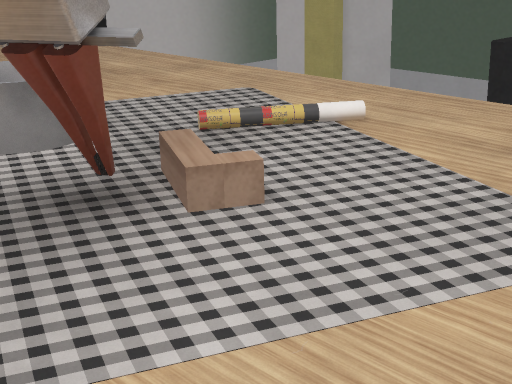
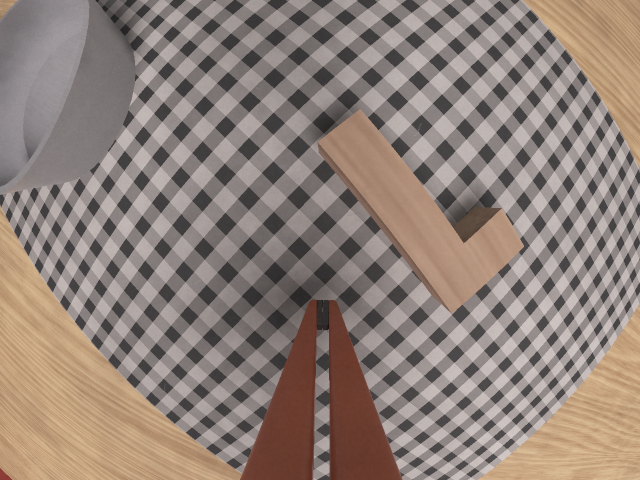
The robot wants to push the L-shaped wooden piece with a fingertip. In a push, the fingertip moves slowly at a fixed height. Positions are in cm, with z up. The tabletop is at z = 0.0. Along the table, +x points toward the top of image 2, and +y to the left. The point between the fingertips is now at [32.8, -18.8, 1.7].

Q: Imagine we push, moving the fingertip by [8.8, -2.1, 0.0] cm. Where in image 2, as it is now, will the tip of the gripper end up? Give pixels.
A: [372, 99]

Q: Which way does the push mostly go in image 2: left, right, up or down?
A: up

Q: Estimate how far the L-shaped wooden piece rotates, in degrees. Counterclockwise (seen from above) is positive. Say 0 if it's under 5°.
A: -29
